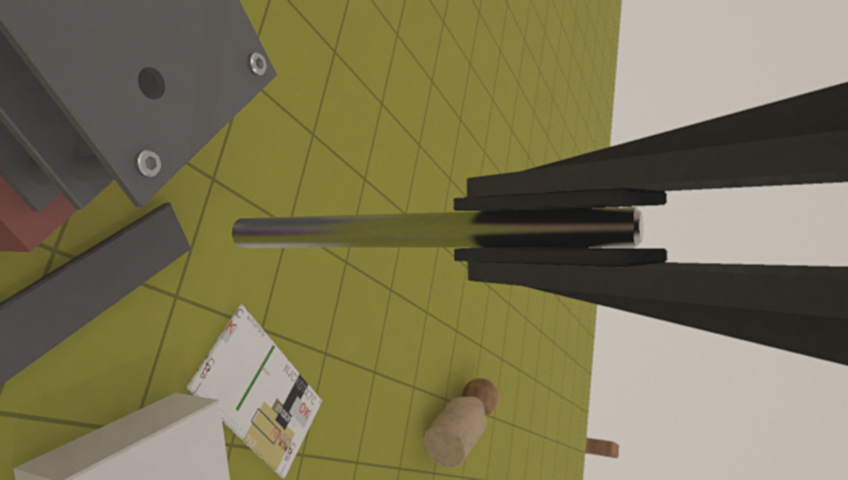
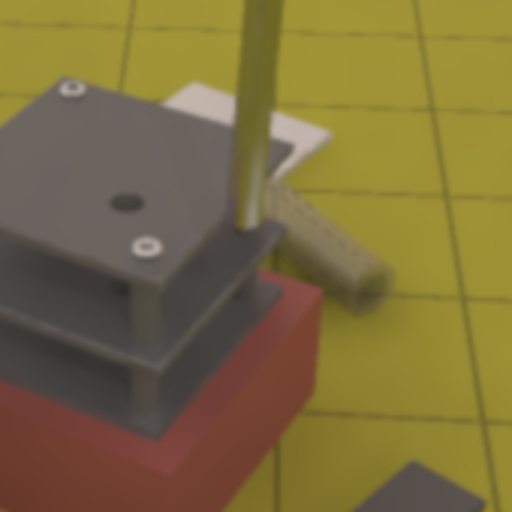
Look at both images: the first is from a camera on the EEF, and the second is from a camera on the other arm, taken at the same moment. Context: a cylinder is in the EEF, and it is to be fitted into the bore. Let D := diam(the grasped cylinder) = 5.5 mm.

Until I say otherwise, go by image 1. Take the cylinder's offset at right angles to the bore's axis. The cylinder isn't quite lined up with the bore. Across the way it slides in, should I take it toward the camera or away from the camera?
toward
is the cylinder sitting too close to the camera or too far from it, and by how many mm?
too far from the camera, 4.4 mm
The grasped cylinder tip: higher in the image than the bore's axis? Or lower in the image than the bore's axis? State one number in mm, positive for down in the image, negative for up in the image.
28.5
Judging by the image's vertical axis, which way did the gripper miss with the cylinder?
Down
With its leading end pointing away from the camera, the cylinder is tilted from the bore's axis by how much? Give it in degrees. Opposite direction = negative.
-2
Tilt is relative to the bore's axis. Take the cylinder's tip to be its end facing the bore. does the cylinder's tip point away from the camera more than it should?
no
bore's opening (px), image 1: (151,83)
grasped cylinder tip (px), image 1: (239,232)
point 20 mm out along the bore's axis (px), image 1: (233,68)
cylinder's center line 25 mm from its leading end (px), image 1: (353,231)
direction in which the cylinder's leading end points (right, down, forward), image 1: [-0.90, 0.01, 0.43]
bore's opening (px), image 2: (127,203)
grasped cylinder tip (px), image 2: (242,222)
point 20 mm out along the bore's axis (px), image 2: (127,98)
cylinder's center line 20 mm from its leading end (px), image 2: (254,105)
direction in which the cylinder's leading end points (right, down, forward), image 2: [-0.02, 0.82, 0.58]
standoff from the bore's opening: 11.8 mm
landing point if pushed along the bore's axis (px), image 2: (239,285)
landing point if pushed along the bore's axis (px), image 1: (194,233)
